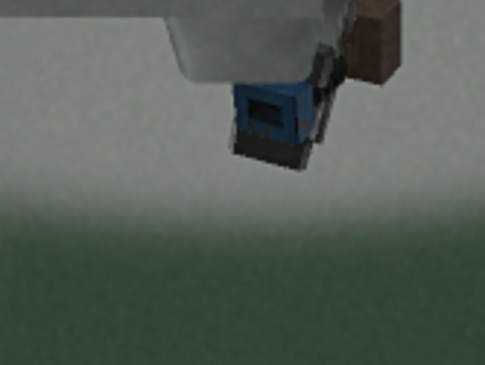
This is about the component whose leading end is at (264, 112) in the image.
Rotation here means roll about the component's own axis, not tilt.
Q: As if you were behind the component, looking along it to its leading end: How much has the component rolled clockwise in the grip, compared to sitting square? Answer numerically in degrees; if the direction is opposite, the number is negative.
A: 16

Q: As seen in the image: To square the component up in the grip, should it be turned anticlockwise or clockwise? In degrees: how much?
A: Clockwise, 16°

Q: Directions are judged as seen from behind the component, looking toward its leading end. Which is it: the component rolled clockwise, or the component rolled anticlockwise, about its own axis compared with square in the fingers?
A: Clockwise
